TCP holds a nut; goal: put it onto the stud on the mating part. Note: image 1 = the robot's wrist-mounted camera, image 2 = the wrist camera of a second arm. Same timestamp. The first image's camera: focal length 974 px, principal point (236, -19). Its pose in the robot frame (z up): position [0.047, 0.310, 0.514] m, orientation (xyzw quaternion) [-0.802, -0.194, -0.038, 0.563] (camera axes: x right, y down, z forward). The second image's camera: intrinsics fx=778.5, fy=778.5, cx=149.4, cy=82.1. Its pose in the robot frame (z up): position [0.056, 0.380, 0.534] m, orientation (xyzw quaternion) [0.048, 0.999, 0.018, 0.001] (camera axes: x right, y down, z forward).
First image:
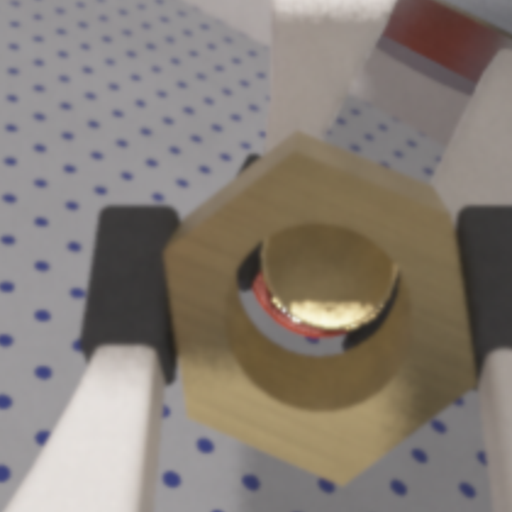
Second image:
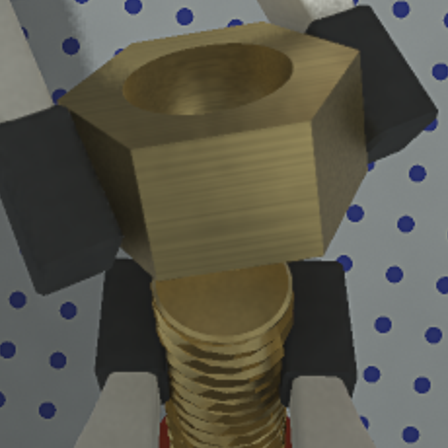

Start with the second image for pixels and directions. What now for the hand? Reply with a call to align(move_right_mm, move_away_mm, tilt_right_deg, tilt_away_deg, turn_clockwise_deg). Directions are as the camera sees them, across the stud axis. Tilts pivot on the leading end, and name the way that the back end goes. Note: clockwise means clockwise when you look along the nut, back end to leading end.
align(-0.7, -2.2, 6, -14, 0)

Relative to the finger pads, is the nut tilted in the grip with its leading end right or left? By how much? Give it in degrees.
0 degrees
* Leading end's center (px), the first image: (317, 273)
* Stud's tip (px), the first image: (329, 257)
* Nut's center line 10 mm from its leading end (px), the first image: (318, 304)
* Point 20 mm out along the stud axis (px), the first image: (336, 256)
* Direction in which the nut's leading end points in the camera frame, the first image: [0.08, 0.01, 1.00]
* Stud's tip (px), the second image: (221, 279)
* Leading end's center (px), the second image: (225, 195)
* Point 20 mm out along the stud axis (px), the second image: (216, 143)
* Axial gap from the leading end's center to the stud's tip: 10.7 mm
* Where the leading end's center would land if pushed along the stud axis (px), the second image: (226, 262)
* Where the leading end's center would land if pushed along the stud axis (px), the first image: (315, 272)
